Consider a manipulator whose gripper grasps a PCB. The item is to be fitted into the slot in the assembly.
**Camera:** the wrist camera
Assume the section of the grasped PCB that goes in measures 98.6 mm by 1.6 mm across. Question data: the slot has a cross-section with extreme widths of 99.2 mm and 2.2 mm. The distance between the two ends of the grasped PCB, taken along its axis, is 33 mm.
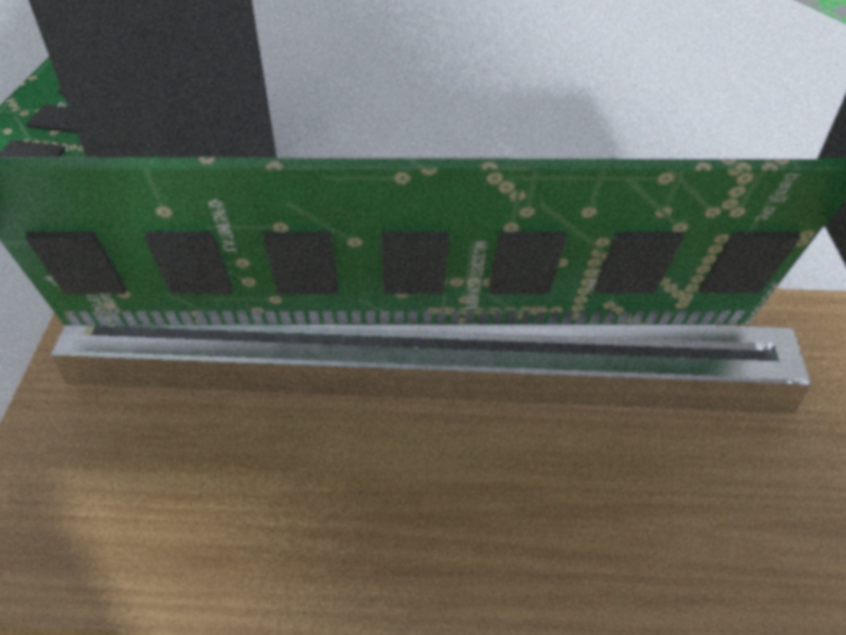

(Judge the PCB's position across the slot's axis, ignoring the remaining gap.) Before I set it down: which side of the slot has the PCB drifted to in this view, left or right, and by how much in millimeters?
Left, 3 millimeters
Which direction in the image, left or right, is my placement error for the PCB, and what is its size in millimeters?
Left, 3 mm
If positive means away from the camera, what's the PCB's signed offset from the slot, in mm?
+2 mm
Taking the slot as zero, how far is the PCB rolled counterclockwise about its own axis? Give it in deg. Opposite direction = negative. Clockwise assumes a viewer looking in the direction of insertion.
4
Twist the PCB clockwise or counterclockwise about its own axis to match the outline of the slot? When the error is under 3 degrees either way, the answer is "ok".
Clockwise
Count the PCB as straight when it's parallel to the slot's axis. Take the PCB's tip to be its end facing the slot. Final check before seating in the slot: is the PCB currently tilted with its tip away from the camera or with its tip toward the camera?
It is tilted with its tip 15° away from the camera.
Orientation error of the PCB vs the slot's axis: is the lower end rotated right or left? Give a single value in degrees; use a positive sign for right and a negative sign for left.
-1
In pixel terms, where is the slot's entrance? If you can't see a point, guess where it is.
(425, 339)
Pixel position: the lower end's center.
(407, 321)
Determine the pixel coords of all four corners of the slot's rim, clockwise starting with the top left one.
(106, 322), (756, 346), (759, 357), (102, 332)
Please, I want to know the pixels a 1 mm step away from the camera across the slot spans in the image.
4.9
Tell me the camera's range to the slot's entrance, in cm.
11.7 cm
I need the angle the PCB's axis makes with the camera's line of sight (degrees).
31 degrees
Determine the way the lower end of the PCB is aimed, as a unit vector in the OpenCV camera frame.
[-0.01, 0.41, 0.91]
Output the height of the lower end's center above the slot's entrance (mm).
2 mm
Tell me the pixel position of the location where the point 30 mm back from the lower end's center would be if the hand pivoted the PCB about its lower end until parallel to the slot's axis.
(404, 134)
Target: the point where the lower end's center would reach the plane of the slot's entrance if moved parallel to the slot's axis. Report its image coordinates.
(408, 331)
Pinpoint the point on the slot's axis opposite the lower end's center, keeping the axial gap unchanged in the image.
(425, 329)
